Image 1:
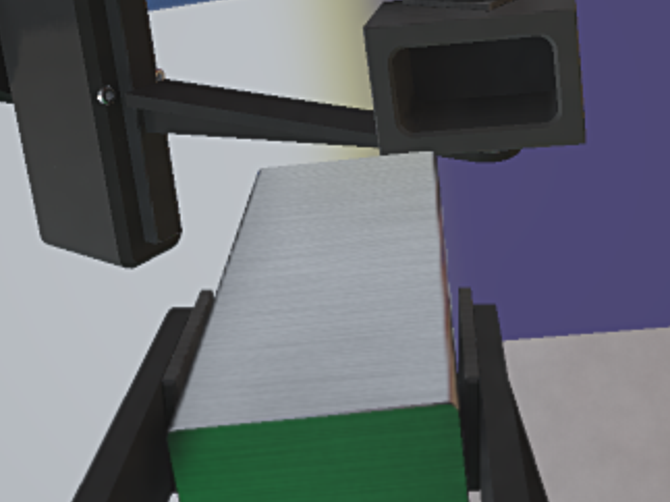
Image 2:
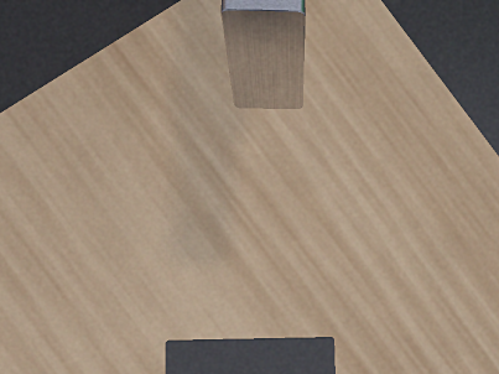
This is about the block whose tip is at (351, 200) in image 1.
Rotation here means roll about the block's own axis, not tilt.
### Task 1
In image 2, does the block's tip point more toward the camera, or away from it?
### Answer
toward
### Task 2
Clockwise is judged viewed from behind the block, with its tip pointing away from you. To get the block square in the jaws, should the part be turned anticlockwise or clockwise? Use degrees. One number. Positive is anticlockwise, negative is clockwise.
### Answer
-5
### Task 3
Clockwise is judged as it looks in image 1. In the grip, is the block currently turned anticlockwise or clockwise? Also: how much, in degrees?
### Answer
anticlockwise, 5 degrees
